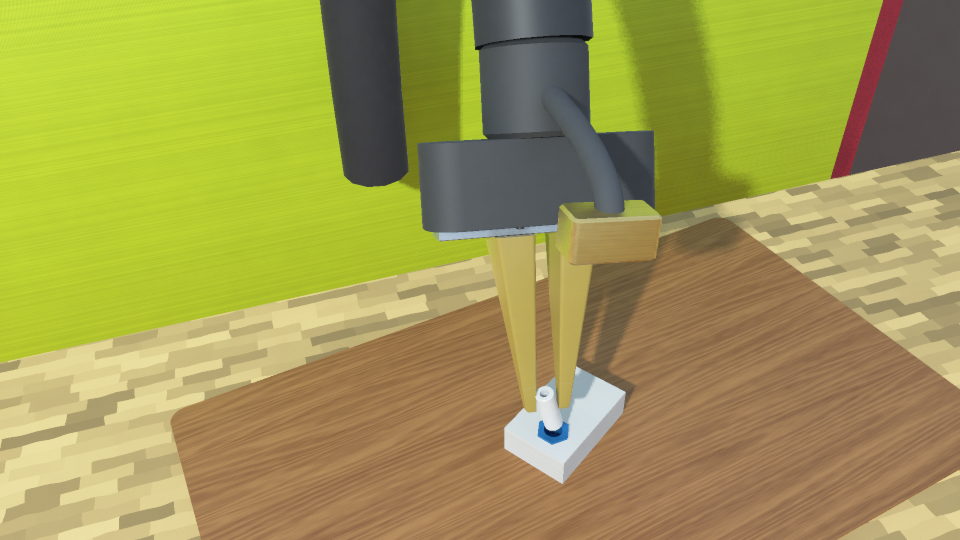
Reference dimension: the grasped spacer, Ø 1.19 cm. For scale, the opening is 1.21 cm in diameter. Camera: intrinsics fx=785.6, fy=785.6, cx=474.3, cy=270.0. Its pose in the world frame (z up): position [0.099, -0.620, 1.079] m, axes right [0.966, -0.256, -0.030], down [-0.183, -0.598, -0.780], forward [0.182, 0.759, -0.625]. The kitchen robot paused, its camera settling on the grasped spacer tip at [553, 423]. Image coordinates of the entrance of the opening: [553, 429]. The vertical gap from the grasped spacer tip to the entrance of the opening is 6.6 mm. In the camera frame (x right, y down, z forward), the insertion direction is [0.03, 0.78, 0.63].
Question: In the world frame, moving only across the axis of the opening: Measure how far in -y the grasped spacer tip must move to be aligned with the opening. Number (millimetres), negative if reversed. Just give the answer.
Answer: 0

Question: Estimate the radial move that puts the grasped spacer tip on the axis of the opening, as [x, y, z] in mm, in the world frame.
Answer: [0.0, 0.1, 0.0]

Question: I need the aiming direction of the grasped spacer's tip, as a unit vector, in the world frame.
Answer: [0.23, 0.00, -0.97]

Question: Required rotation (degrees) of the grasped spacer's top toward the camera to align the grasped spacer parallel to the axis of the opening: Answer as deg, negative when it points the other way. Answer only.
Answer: -5

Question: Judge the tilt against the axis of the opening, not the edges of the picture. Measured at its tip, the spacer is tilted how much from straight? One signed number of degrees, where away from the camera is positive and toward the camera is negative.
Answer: +5°
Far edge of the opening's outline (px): [553, 422]

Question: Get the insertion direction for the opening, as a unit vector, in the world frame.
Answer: [0.00, 0.00, -1.00]
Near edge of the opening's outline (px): [552, 437]

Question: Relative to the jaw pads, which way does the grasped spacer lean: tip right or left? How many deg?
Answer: 18° right
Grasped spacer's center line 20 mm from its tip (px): [547, 403]
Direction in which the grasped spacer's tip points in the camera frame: [0.25, 0.72, 0.65]

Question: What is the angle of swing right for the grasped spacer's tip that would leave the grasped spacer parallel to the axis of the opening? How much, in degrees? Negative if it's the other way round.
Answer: -12
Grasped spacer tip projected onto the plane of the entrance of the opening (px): [553, 429]
